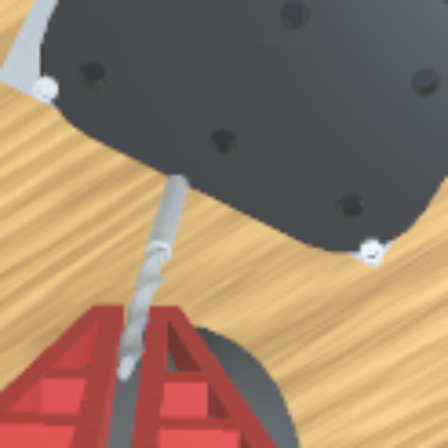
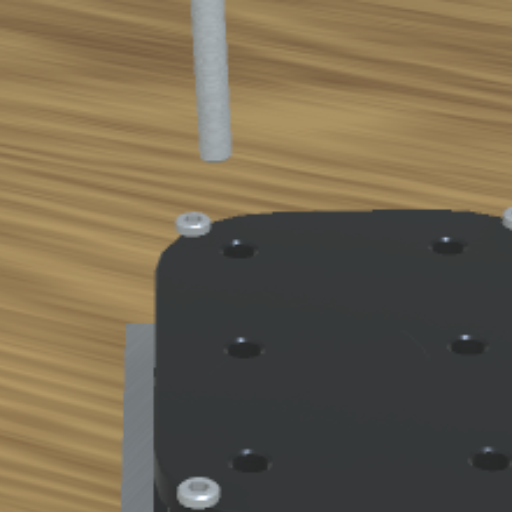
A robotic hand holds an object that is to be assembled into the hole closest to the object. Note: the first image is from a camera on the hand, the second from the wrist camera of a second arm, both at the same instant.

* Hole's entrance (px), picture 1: (222,141)
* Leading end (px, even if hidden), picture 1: (176,184)
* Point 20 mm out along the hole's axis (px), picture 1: (224,176)
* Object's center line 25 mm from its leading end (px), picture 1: (160,243)
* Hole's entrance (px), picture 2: (244,348)
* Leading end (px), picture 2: (216,158)
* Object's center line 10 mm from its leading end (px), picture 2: (211,83)
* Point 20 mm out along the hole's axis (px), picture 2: (249,209)
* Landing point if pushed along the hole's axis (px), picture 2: (212,321)
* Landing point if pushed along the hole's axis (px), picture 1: (179,142)
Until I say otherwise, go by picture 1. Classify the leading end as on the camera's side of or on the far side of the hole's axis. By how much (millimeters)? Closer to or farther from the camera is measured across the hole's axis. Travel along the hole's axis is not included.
0.3 mm to the far side
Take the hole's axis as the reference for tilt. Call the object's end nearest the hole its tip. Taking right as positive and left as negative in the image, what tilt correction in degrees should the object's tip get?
-5°
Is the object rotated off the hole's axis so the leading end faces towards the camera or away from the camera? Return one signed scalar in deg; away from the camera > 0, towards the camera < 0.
-3
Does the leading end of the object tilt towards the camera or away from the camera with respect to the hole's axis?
Towards
